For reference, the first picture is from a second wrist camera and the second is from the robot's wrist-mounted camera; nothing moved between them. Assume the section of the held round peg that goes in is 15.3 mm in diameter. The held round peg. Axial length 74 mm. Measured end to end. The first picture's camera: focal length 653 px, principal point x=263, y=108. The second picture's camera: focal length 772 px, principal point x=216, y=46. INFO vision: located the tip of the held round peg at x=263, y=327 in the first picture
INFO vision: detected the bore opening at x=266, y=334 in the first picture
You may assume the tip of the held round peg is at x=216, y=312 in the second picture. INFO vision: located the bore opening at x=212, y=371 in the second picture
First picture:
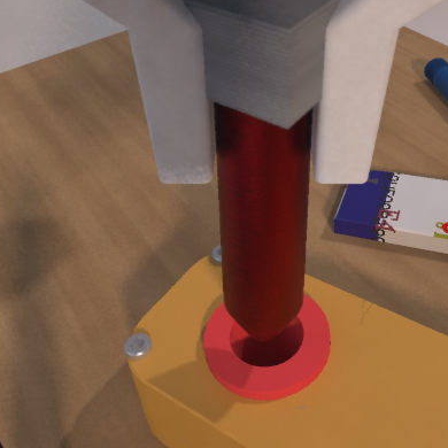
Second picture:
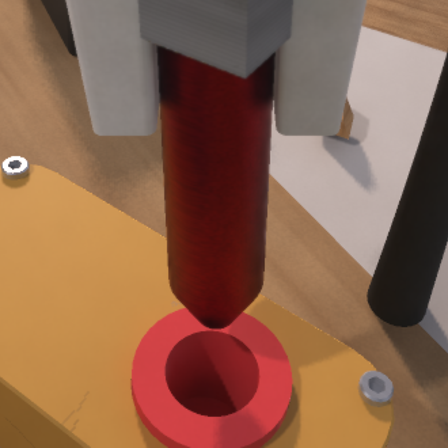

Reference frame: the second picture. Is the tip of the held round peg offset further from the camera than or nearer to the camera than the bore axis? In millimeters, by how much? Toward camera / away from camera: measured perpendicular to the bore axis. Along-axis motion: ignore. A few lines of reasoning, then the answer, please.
The second picture: tip at x=216, y=312, bore at x=212, y=371
The first picture: tip at x=263, y=327, bore at x=266, y=334
Let g be the gap along the axis, d the offset away from the second picture's camera, and s the offset to the right in the second picture
s ≈ -0.7 mm
In the second picture it looks 9.1 mm out along the axis: 0.56 g + 0.83 d = 9.1
In the first picture it looks 1.3 mm out along the axis: 0.62 g - 0.77 d + 0.17 s = 1.3
Solving: g = 8.7 mm, d = 5.1 mm
So: 5.1 mm further
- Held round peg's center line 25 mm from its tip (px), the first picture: x=263, y=236
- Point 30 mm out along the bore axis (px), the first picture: x=253, y=230
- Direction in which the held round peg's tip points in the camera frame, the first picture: [0.00, 0.84, 0.55]
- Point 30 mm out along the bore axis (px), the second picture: x=229, y=249
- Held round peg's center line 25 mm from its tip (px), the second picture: x=216, y=204
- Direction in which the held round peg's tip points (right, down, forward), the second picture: [0.00, 0.84, 0.55]
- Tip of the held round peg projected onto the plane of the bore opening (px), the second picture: x=211, y=344
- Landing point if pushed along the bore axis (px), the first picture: x=267, y=355
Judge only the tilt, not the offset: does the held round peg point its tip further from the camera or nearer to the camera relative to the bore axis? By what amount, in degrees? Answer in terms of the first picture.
1° further
